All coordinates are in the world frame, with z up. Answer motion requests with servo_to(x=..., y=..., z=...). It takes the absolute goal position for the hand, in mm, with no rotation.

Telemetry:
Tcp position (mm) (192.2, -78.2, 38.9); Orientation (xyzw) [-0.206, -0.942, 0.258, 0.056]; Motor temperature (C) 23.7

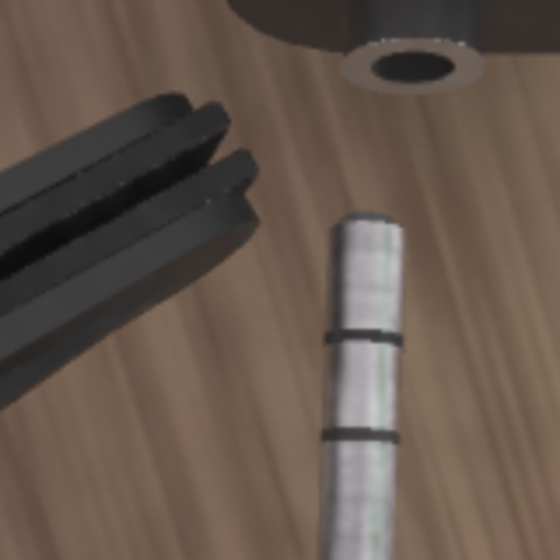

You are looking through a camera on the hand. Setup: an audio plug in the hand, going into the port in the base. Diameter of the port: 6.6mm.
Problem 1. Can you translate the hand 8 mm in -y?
servo_to(x=192.2, y=-86.2, z=38.9)
